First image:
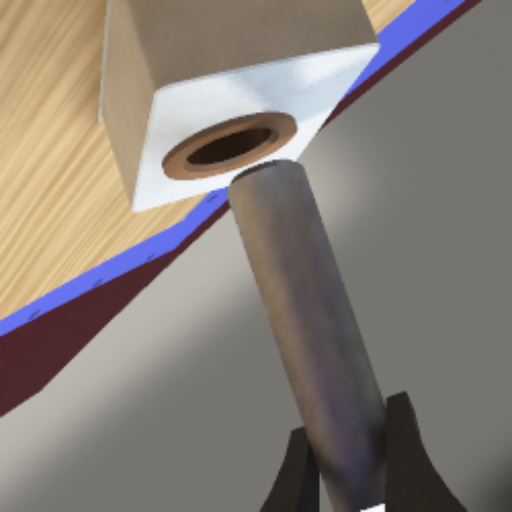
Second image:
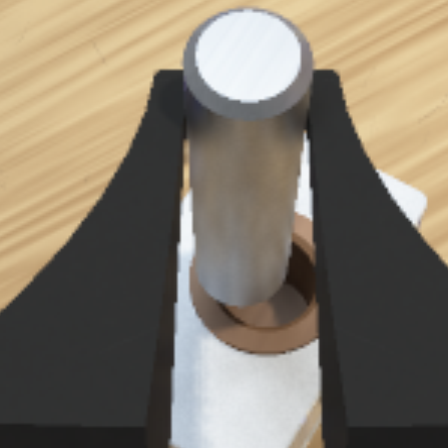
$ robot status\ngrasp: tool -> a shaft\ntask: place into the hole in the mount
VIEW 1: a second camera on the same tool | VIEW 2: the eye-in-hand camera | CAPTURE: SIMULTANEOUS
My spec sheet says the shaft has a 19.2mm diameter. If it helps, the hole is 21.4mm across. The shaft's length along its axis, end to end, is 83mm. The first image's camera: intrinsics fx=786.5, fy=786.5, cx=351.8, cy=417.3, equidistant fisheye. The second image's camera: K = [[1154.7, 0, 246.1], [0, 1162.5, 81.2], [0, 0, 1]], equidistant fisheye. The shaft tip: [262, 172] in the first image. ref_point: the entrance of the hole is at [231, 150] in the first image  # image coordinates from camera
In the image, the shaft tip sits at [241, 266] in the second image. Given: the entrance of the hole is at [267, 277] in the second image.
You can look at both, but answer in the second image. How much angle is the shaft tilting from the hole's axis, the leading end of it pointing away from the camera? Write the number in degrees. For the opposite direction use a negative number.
0
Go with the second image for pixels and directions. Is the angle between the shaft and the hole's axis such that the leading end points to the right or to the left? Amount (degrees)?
Left, 1°
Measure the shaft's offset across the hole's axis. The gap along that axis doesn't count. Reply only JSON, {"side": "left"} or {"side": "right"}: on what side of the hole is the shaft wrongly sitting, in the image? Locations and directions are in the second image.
{"side": "left"}
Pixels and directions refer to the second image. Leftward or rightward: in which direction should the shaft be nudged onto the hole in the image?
Rightward
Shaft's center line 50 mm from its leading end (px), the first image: [330, 373]
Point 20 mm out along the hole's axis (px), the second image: [268, 241]
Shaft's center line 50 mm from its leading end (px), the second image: [245, 158]
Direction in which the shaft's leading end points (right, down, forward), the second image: [-0.02, 0.50, 0.86]
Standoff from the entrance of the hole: 8.3 mm
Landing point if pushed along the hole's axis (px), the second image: [241, 280]
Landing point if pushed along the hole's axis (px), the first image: [251, 141]
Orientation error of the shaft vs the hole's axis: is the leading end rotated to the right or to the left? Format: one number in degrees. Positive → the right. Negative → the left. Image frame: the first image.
1
